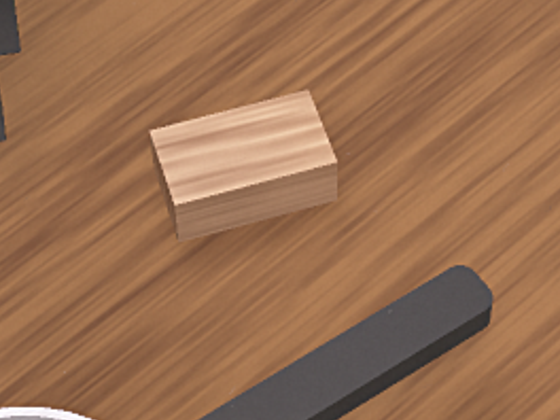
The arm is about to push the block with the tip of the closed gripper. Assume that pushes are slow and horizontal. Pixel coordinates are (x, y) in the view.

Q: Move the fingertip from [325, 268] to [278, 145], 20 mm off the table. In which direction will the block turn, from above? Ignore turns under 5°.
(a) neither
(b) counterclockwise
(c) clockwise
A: b
